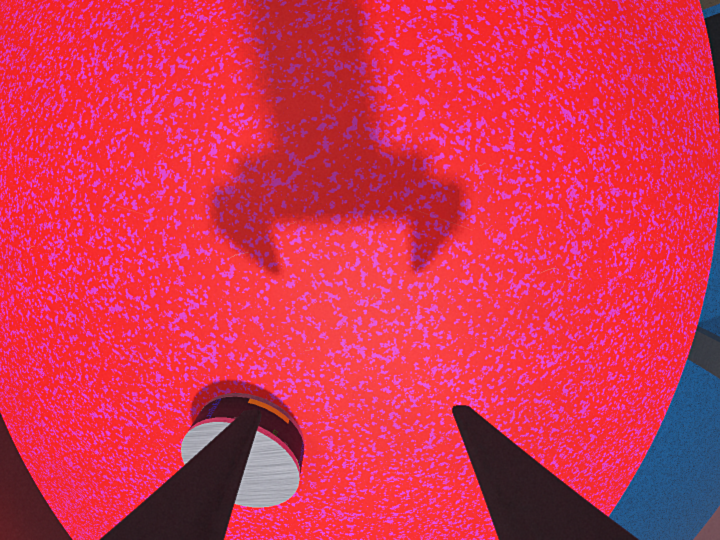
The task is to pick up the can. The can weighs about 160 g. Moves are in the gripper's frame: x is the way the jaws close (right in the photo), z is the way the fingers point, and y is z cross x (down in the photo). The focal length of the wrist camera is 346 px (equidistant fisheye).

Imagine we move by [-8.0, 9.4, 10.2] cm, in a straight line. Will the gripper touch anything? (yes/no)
yes
